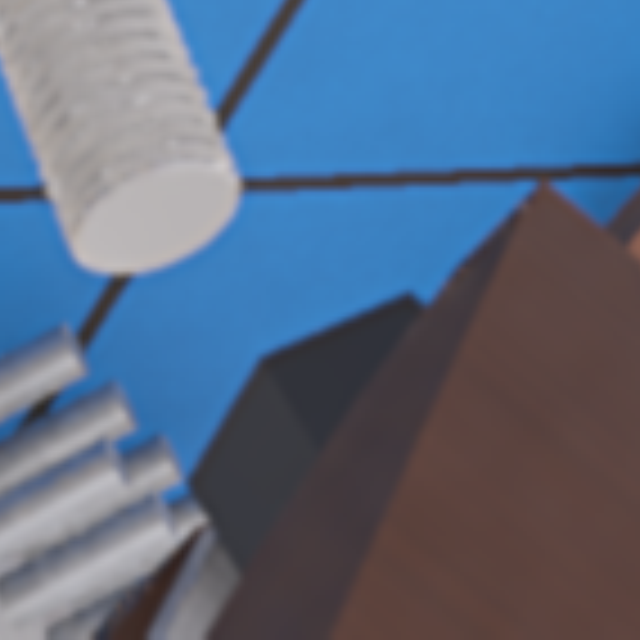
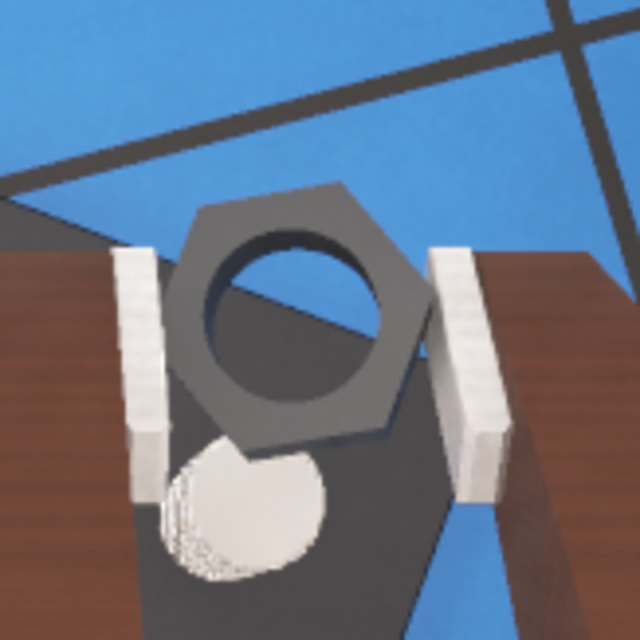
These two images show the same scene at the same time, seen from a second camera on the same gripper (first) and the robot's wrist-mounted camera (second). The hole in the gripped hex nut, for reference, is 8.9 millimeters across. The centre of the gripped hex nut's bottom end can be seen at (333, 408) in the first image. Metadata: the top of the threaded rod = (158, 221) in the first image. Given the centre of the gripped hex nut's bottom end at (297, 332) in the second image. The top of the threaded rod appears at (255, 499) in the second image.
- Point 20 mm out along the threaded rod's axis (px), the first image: (302, 589)
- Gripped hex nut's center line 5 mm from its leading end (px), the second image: (292, 320)
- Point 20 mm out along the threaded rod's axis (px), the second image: (294, 478)
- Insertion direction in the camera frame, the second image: [0.00, 0.15, 0.99]
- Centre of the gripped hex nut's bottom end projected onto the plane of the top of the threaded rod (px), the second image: (281, 349)
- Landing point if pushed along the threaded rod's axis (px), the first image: (273, 265)
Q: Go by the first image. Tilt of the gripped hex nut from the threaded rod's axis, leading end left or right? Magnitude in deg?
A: Left, 8°
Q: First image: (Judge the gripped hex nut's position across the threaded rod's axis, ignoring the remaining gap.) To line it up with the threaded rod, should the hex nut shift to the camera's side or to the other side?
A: the camera's side
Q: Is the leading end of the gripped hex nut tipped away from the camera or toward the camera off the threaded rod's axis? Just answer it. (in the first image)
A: Away
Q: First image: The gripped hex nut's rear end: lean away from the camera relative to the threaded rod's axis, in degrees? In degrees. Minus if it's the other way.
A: -5
